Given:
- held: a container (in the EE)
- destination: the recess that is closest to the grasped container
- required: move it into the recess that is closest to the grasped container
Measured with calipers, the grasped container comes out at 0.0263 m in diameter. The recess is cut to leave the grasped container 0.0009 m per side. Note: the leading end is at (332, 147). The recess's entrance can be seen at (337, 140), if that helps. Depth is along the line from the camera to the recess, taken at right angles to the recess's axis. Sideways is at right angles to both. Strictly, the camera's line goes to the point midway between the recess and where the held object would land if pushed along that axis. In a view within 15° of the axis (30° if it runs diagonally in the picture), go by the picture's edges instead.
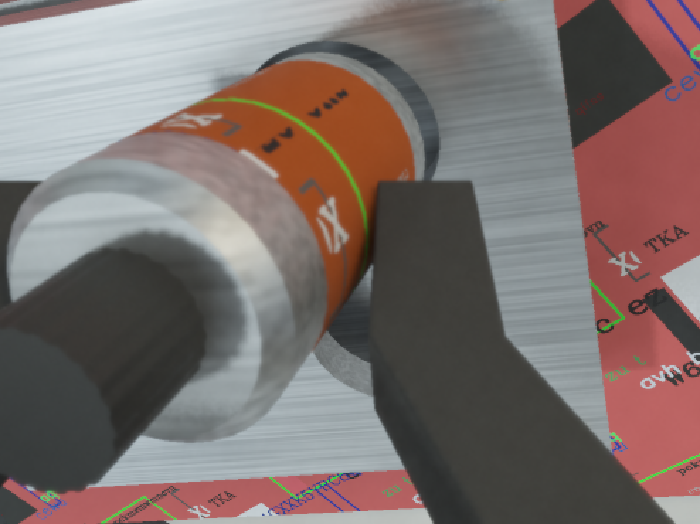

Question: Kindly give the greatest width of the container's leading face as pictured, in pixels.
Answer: 168
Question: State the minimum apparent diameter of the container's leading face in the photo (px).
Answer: 148
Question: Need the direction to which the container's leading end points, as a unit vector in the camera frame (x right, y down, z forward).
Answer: [0.24, -0.34, 0.91]
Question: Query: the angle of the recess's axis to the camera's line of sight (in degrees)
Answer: 29
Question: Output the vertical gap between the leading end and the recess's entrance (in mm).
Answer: 2
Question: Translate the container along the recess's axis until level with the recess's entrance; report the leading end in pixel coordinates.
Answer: (336, 139)
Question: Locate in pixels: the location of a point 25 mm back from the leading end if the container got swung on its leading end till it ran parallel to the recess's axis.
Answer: (283, 255)
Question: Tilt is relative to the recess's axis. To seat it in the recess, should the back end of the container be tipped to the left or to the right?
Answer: right
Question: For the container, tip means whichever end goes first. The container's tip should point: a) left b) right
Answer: a
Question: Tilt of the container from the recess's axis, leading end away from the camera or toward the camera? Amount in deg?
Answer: 5° away
